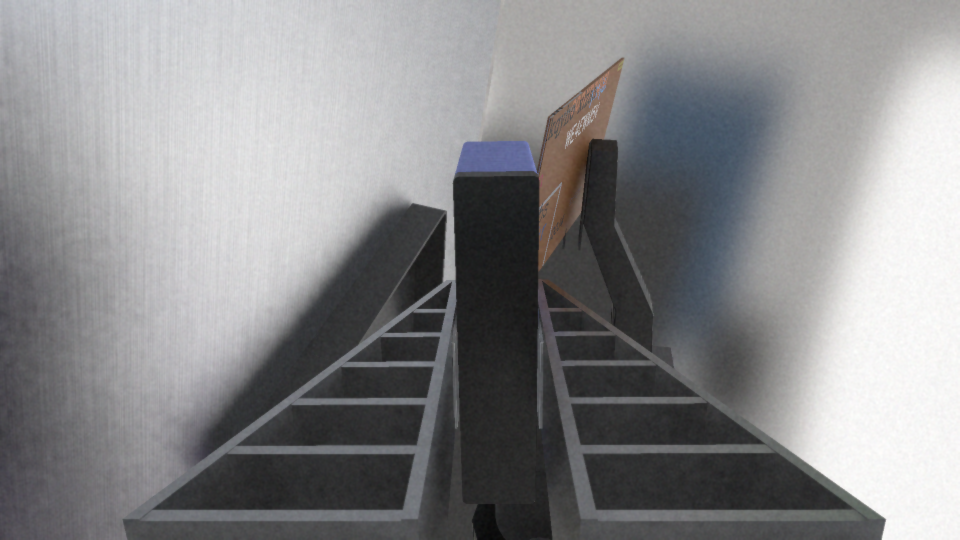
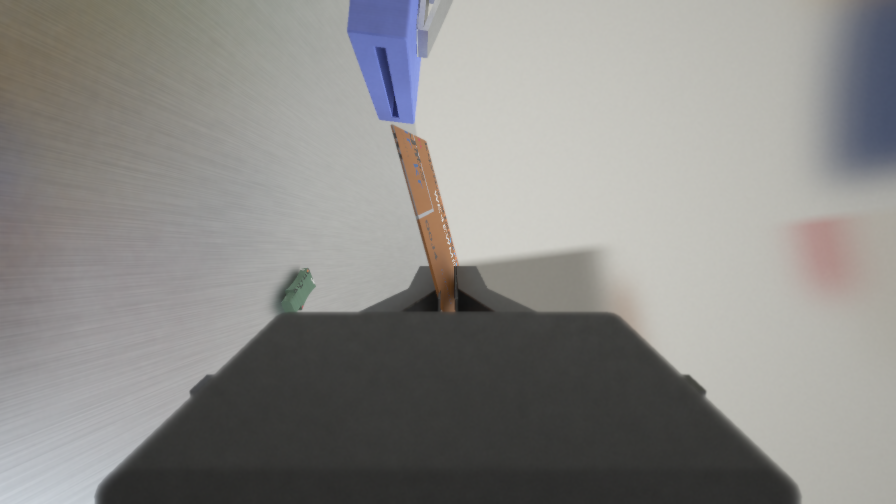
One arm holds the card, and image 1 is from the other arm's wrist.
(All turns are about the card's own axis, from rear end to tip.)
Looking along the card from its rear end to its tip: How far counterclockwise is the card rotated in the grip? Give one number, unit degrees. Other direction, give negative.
8
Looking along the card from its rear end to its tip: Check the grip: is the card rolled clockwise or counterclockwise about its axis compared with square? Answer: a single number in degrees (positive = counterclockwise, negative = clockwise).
8
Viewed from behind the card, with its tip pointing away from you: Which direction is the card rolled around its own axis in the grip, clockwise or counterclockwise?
Counterclockwise
